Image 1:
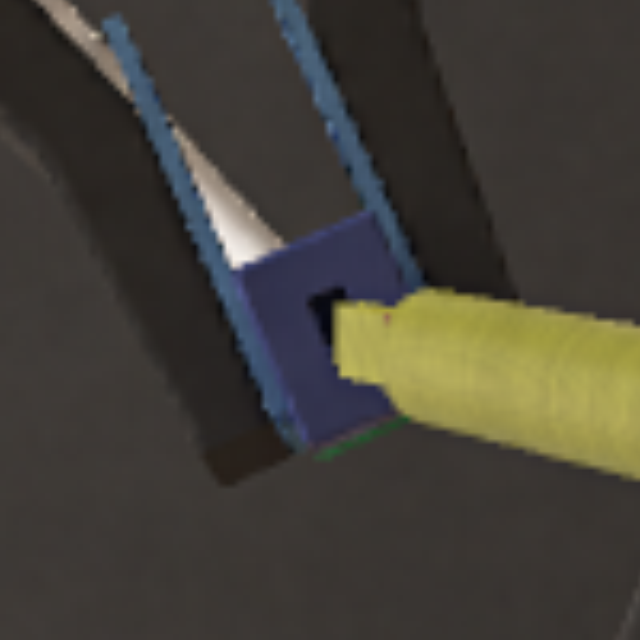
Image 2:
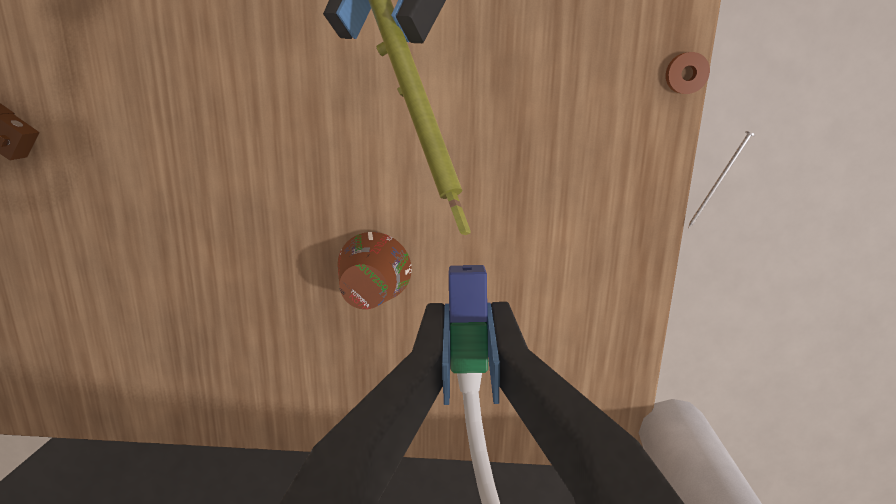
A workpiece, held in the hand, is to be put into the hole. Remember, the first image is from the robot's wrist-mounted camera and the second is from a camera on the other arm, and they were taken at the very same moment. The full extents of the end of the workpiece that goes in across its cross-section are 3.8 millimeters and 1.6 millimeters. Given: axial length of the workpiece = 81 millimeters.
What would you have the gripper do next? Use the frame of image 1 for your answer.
Tilt the workpiece's tail end 24° left and 8° up in the image, pivoting on its tip. Roll it 18° counterclockwise, as seen from its tail end. Shift the workpiece 1 mm left and 1 mm up in the image. Then slide it straight in.
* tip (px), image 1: [347, 337]
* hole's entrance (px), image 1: [340, 327]
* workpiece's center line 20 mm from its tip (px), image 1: [511, 374]
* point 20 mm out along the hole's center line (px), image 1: [331, 301]
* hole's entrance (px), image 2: [467, 268]
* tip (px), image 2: [465, 233]
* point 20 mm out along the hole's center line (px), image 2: [465, 183]
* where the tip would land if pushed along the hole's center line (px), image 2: [466, 267]
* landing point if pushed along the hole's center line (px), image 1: [350, 347]
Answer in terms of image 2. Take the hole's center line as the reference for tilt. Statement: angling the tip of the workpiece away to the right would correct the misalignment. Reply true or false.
false
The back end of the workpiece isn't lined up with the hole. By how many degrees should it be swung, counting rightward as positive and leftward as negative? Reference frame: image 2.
+19°
